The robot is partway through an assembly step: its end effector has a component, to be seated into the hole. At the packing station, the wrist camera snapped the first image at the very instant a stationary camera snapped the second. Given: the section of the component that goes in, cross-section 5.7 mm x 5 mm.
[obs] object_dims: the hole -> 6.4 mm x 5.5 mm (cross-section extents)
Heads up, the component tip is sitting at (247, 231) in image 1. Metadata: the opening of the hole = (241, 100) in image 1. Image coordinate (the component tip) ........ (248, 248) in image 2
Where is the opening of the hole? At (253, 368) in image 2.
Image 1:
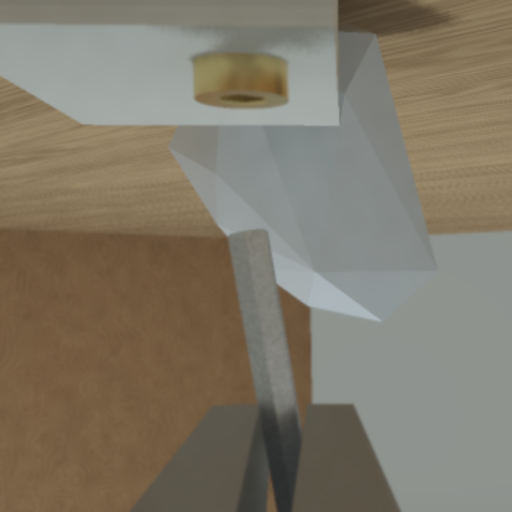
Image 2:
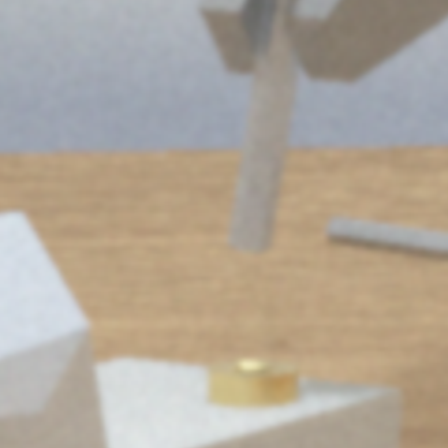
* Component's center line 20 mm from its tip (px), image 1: (273, 379)
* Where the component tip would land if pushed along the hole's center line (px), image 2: (246, 370)
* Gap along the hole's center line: 16.4 mm

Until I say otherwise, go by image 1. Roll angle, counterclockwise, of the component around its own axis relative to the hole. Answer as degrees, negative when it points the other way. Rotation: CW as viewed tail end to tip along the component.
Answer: 3

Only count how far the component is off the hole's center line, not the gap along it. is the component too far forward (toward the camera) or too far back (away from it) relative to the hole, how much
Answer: too far back, 1.7 mm

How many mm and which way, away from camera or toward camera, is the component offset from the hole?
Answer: 1.7 mm away from the camera.

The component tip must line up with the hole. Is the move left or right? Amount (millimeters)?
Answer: 0.3 mm left
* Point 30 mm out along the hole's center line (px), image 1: (248, 335)

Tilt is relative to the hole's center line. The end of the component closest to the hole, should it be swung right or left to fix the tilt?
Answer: It should be swung right.

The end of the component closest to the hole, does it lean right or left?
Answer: It leans left.
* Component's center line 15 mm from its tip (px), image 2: (266, 138)
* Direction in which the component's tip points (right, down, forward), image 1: [-0.15, -0.98, -0.15]
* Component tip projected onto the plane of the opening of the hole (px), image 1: (244, 102)
